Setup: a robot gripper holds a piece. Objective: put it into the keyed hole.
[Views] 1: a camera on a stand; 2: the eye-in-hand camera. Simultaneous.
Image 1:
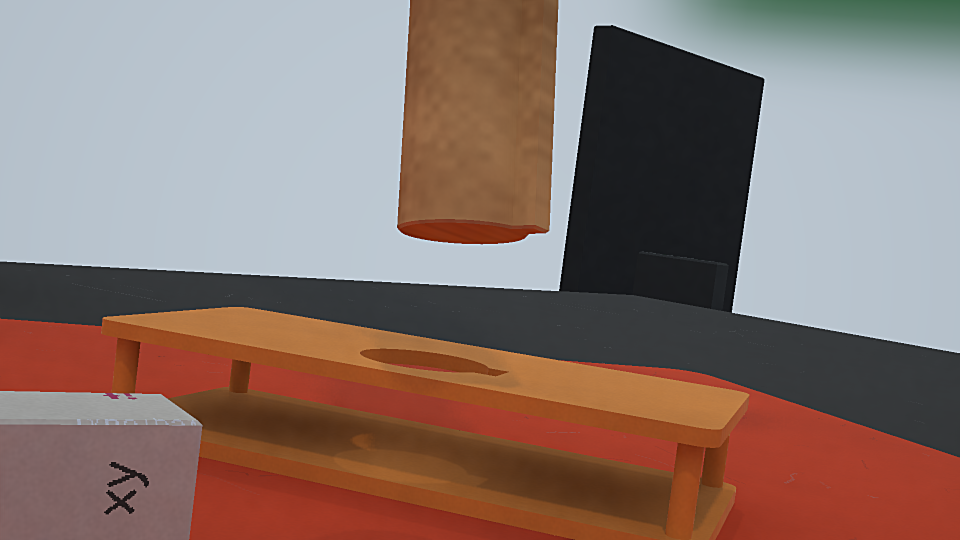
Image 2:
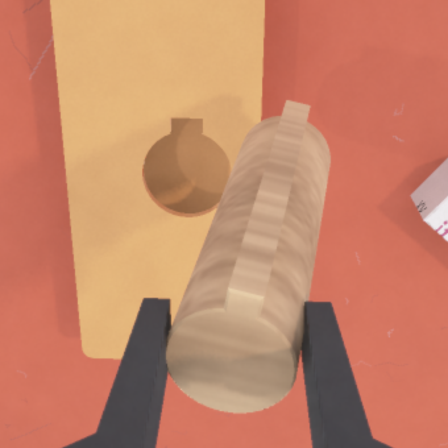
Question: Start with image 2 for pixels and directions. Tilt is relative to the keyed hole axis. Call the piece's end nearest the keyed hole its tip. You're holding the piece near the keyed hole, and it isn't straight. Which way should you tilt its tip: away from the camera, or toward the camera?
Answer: away

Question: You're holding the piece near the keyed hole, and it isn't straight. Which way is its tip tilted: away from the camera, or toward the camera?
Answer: toward

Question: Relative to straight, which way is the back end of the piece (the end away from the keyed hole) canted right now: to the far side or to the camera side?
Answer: Far side

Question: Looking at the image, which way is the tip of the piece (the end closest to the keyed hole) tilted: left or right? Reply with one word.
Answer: right

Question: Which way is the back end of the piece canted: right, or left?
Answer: It's canted left.

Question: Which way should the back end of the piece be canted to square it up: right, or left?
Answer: It should be canted right.

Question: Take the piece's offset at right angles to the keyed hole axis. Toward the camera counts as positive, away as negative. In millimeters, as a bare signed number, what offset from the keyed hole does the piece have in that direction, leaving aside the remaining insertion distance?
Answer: 16.4

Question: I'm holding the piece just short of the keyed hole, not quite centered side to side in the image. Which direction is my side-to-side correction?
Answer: Leftward.

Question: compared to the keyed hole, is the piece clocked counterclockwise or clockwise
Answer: clockwise

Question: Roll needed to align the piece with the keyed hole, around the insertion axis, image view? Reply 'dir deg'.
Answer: ccw 10

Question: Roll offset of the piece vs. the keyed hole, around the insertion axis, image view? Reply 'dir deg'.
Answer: cw 10
